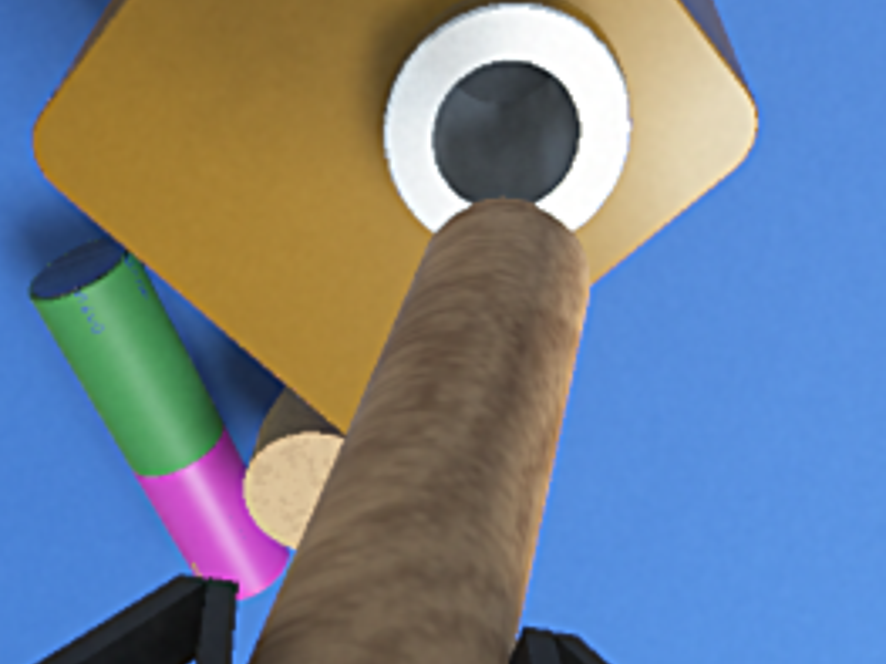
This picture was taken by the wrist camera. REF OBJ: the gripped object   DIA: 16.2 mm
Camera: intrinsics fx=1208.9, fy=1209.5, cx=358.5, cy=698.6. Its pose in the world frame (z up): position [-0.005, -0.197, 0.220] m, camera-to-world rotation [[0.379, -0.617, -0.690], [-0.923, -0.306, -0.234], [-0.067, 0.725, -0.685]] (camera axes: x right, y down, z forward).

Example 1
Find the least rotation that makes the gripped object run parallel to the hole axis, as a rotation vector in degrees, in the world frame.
[9, 3, 0]
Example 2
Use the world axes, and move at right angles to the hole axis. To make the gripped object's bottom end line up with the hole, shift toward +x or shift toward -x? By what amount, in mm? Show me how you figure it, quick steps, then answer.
Move to the right ≈ 0.7 mm, along [0.49, -0.87, 0.00]
Move further from the camera ≈ -2.1 mm, along [-0.87, -0.49, 0.00]
x: 0.7 × 0.49 + -2.1 × -0.87 = 2.2 mm
=> 2.2 mm +x
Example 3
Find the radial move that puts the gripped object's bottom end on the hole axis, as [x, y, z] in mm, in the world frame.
[2.1, 0.5, 0.0]
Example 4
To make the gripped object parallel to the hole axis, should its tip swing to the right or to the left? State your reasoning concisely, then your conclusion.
Tip at [505, 279]
50 mm back along its center line: [396, 621]
If it were straight, that would be at [517, 642]
The difference has a component of 119.5 px to the left
At about 14.91 px/mm, that's 119.5 / 14.91 = 8.0 mm
Its rear end leans asin(8.0 / 50) = 9° that way, so its tip points to the right
=> Left
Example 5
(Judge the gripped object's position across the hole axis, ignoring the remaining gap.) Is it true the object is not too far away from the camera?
No
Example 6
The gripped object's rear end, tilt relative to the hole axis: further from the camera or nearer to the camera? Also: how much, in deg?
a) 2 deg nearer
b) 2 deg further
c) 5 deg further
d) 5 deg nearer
a
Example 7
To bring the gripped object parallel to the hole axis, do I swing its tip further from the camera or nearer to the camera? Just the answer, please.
Nearer
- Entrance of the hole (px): [506, 139]
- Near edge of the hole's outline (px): [503, 59]
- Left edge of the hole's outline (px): [431, 146]
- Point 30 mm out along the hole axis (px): [512, 271]
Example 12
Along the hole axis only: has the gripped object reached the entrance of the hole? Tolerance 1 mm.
No
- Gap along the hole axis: 27.4 mm
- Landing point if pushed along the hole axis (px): [501, 159]
